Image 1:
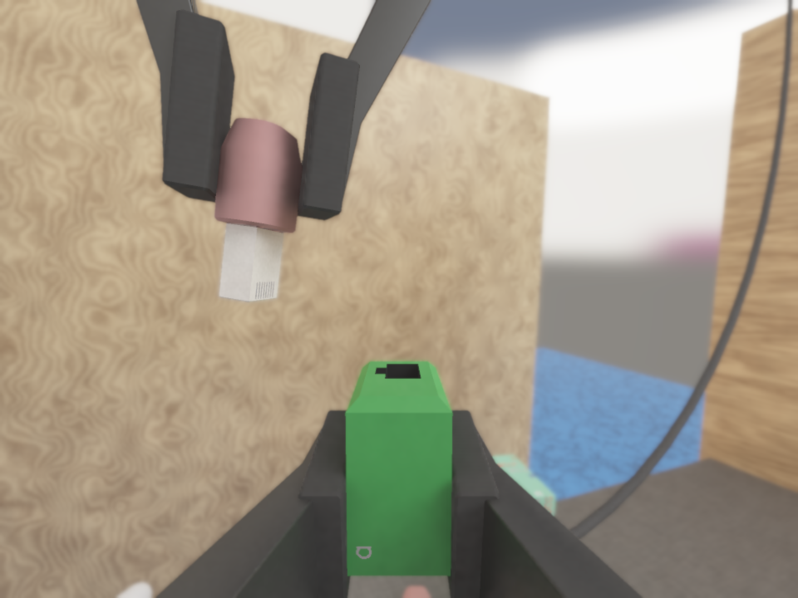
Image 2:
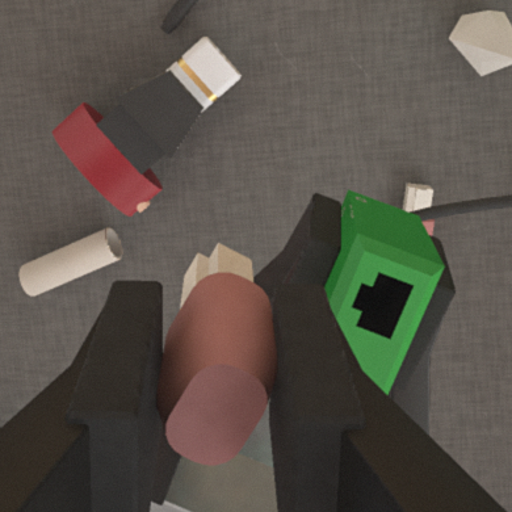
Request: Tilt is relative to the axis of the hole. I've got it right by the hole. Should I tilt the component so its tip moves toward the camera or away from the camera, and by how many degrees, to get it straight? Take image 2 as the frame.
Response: Tip away from the camera, 3°
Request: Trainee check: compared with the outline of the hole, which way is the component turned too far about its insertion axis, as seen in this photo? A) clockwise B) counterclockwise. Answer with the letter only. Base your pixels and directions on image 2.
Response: A
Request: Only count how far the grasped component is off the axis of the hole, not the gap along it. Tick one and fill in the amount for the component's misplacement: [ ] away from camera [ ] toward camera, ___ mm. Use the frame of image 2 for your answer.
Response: Toward camera, 11.5 mm
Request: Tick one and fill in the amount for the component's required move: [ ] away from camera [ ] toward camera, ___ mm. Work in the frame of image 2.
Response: Away from camera, 11.5 mm
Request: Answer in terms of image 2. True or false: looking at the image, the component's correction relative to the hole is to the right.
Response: True
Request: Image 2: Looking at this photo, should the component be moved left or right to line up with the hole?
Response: It should be moved right.
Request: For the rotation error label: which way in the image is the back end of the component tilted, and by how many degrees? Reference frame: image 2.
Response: Right, 7°
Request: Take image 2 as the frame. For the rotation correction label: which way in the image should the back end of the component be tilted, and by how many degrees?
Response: Left, 7°
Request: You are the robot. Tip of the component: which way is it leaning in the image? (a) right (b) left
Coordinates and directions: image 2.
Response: b
